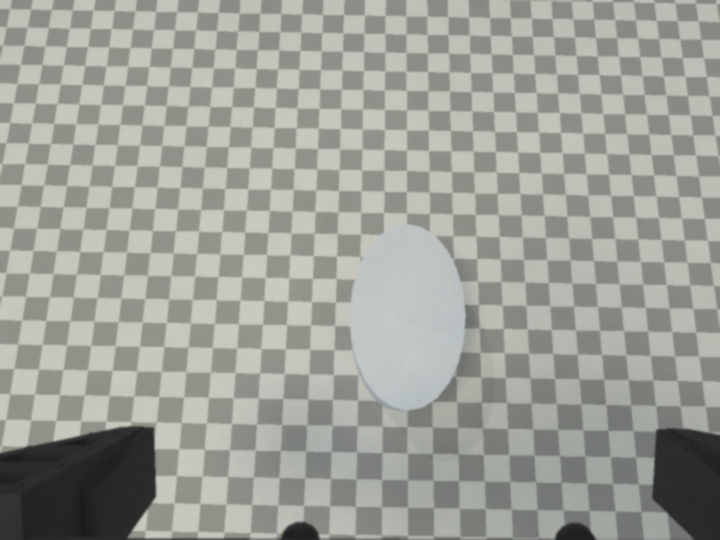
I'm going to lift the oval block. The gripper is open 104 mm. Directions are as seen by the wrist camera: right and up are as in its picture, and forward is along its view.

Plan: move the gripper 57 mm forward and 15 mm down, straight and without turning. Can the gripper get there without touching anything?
Yes.
